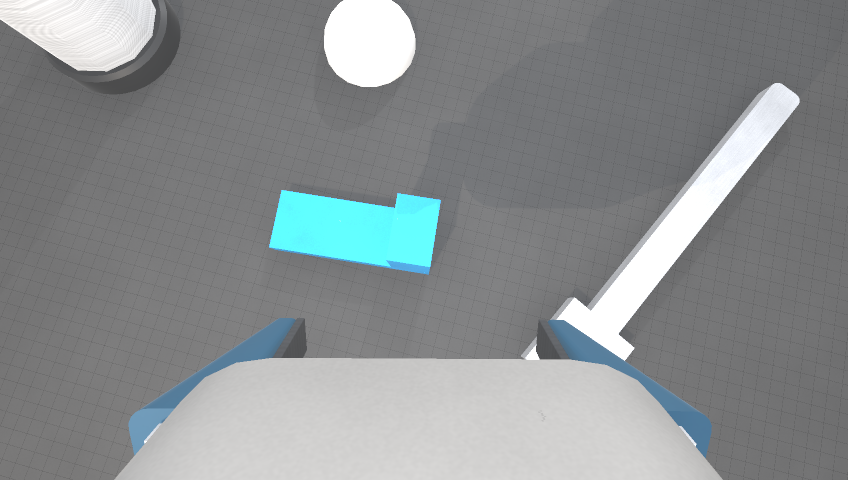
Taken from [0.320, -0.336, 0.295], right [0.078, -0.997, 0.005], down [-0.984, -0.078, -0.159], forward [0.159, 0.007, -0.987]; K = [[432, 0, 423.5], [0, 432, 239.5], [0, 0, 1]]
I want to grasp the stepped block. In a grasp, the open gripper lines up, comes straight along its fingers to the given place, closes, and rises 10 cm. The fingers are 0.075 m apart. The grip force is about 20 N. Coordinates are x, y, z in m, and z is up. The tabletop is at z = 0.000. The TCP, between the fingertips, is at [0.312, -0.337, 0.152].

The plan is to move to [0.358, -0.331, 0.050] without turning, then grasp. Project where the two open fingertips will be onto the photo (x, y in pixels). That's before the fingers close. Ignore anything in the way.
[352, 240] and [482, 241]

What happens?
It's held firmly, and lifts cleanly.
